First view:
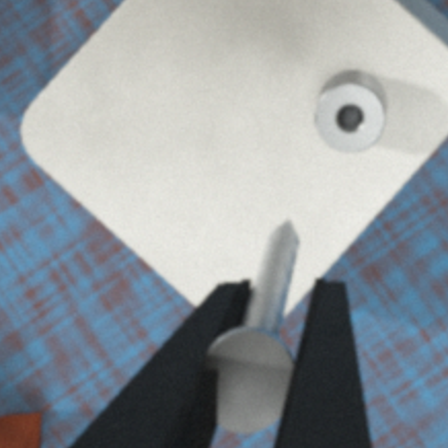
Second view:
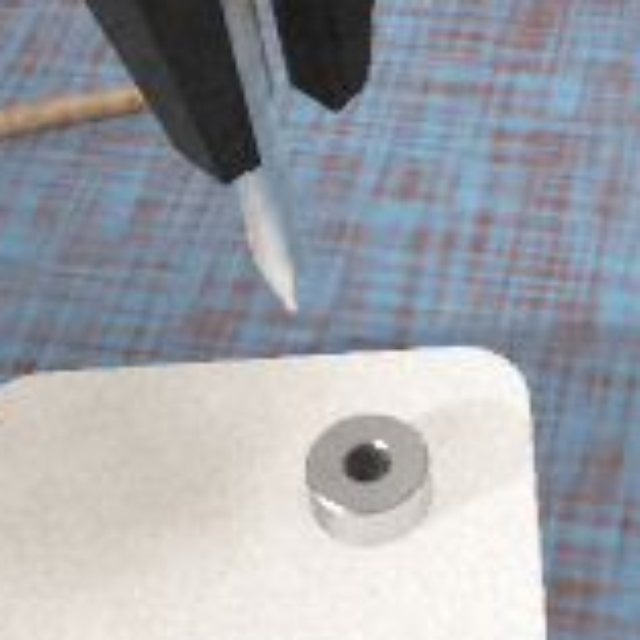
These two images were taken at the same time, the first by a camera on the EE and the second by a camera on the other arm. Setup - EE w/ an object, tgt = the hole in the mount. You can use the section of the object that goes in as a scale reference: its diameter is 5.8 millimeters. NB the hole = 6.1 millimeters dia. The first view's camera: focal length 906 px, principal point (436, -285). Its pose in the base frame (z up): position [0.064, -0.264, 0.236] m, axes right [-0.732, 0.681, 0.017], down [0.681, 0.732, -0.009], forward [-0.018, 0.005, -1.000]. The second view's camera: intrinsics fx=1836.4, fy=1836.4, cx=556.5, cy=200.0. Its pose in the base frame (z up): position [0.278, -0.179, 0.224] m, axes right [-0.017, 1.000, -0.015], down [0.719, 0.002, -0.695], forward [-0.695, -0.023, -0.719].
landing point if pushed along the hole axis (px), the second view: (328, 508)
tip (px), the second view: (292, 309)

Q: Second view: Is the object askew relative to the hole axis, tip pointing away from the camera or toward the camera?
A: toward

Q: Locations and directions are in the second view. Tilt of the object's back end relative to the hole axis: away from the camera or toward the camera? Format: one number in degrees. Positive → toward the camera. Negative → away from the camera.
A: -5
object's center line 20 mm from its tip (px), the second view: (262, 173)
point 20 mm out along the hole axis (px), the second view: (352, 364)
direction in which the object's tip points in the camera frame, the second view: [0.06, 0.75, 0.66]
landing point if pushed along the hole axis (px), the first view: (313, 127)
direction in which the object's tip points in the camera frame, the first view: [-0.04, 0.10, 0.99]
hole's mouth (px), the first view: (350, 118)
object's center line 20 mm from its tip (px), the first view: (274, 276)
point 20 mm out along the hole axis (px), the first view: (342, 160)

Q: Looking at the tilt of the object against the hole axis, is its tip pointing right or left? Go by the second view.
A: right

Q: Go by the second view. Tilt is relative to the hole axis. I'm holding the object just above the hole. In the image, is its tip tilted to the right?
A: Yes

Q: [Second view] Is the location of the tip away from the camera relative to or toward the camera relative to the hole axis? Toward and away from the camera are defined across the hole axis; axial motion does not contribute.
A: toward

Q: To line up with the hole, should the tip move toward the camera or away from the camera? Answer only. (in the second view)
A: away
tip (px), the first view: (288, 220)
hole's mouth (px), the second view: (366, 461)
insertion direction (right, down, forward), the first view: [-0.02, 0.01, 1.00]

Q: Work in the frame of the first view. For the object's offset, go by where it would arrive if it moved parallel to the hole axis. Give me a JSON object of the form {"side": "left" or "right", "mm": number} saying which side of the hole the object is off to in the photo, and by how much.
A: {"side": "left", "mm": 7.6}

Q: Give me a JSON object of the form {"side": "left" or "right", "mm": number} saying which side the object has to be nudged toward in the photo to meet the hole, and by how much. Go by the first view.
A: {"side": "right", "mm": 7.6}
